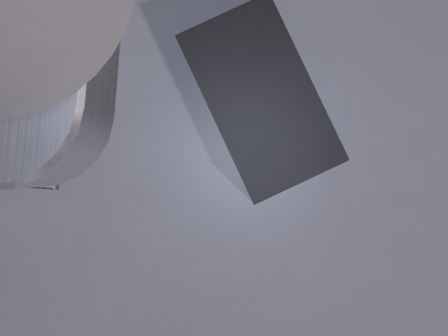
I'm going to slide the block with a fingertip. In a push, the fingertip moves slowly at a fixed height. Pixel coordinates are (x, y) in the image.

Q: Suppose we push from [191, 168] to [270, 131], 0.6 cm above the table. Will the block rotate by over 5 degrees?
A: Yes.
